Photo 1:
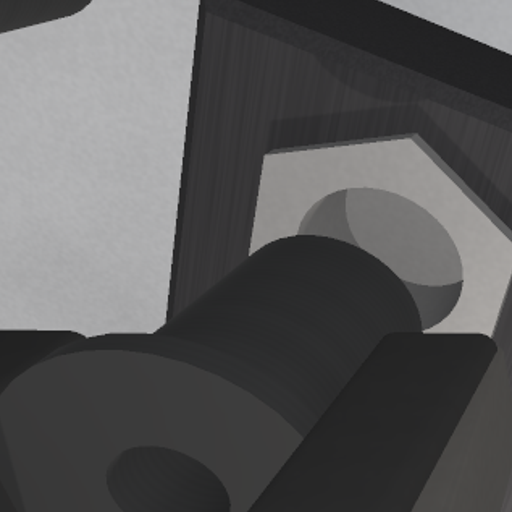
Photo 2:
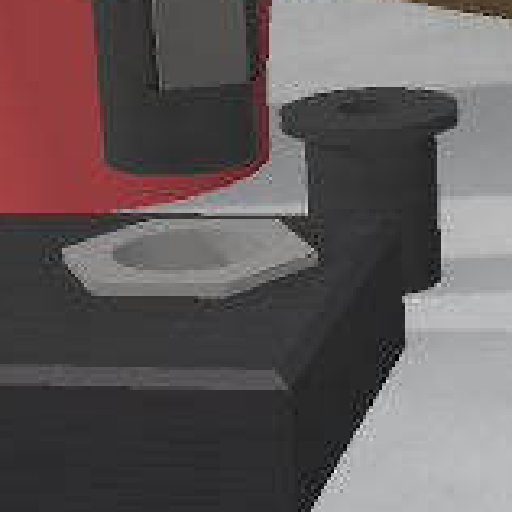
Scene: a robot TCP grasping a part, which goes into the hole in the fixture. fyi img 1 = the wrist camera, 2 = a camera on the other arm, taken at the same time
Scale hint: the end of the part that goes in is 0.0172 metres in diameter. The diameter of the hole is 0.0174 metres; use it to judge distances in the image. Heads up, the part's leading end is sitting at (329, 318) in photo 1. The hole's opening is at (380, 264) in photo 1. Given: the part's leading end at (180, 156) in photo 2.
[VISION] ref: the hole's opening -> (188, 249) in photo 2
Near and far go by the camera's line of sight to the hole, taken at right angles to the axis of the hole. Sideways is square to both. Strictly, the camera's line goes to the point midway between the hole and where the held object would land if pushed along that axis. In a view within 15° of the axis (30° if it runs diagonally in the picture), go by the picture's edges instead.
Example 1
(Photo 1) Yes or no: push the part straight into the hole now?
Yes. It's lined up and straight, so guide it straight in.
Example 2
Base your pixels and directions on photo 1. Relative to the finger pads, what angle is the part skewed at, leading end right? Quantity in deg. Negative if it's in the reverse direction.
0
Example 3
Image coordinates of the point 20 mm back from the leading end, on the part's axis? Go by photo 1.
(196, 463)
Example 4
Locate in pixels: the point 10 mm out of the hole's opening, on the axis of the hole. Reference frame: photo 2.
(181, 163)
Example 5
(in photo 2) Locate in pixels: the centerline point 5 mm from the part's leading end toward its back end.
(177, 112)
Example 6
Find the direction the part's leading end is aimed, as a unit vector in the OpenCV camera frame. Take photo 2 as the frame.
[0.04, 0.89, 0.44]
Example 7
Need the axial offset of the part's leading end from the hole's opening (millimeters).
10.8 mm
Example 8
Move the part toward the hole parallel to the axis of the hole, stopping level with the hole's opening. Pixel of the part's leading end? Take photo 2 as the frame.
(188, 249)
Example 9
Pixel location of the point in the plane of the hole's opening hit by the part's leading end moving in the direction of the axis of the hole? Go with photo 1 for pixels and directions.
(379, 264)
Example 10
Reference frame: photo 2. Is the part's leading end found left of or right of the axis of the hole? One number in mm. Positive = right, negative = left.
0.0
